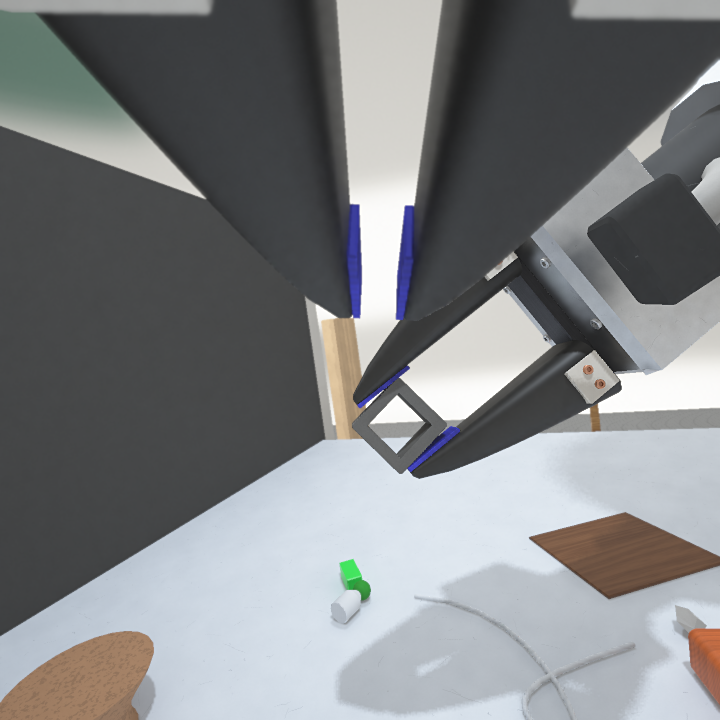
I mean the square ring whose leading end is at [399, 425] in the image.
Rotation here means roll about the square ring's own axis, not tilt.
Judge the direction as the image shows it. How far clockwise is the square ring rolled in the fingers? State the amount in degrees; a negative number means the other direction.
-7
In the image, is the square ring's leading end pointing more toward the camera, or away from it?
toward
